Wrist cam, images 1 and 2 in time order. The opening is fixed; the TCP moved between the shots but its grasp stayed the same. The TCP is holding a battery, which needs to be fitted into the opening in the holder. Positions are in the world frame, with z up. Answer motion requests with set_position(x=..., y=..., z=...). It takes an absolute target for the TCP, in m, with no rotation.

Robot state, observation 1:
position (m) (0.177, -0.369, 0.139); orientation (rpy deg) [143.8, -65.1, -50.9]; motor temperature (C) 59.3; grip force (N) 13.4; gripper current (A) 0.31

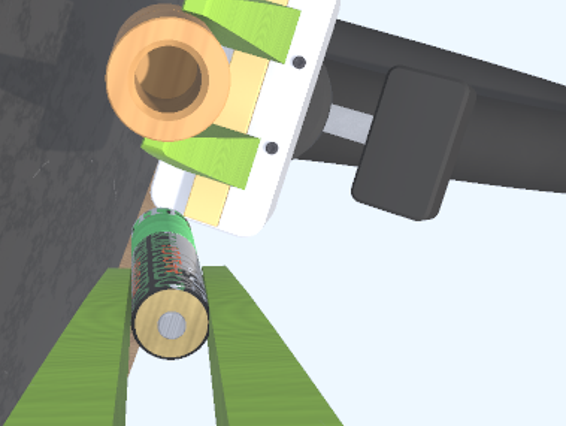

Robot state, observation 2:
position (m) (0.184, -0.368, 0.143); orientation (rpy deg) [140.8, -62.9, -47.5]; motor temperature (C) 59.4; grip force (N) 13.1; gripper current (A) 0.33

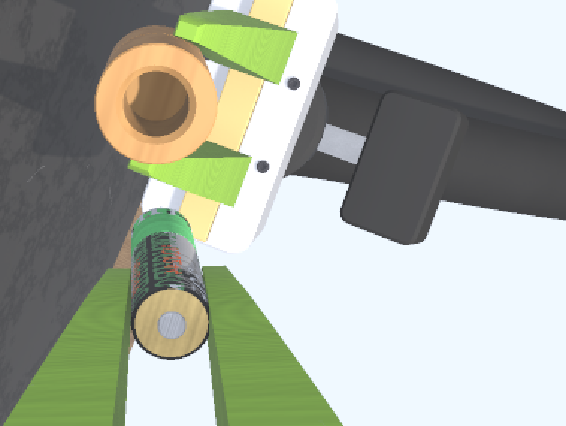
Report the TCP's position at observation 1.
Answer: (0.177, -0.369, 0.139)

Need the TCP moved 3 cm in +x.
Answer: set_position(x=0.214, y=-0.368, z=0.143)
